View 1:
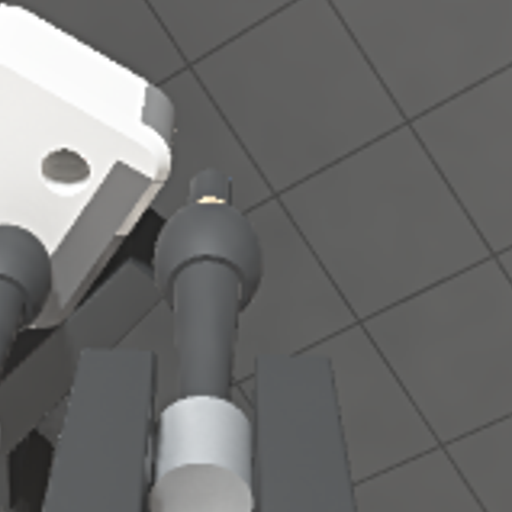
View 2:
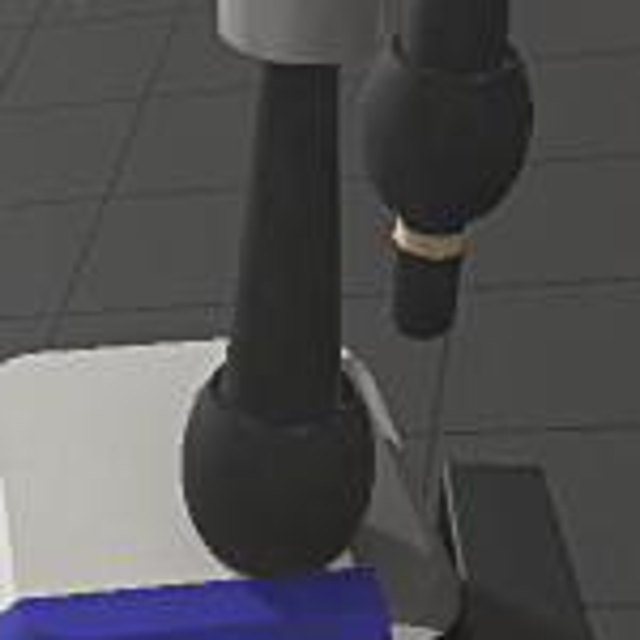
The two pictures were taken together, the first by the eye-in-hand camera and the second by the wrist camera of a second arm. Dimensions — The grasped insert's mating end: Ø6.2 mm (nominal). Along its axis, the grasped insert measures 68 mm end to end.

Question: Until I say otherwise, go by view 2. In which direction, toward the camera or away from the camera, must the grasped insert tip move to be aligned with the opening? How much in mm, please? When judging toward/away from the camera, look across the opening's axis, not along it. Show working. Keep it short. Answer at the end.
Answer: View 2: tip at (419, 323), opening at (234, 406)
View 1: tip at (210, 185), opening at (65, 171)
Let g be the gap along the axis, d the offset away from view 2's camera, and s the offset to the right in view 2
s ≈ 15.9 mm
In view 2 it looks 8.2 mm out along the axis: 0.81 g + 0.58 d - 0.03 s = 8.2
In view 1 it looks -3.3 mm out along the axis: 0.48 g - 0.74 d + 0.47 s = -3.3
Solving: g = 0.2 mm, d = 14.7 mm
Answer: toward, 14.7 mm

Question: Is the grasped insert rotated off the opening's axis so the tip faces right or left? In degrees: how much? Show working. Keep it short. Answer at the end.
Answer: Tip at (419, 323)
30 mm back along its center line: (457, 26)
If it were straight, that would be at (447, 25)
The difference has a component of 9.8 px right
At about 11.96 px/mm, that's 9.8 / 11.96 = 0.8 mm
Its back end leans asin(0.8 / 30) = 2° that way, so its tip points left
Answer: left, 2 degrees
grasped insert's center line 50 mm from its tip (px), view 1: (204, 395)
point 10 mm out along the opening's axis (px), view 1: (57, 204)
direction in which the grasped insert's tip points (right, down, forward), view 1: [0.02, -0.46, 0.89]
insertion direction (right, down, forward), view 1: [0.04, -0.44, 0.90]
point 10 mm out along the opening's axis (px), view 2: (237, 307)
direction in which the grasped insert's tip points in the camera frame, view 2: [-0.05, 0.87, 0.49]
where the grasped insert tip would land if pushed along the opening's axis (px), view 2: (419, 325)
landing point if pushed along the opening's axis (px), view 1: (210, 184)
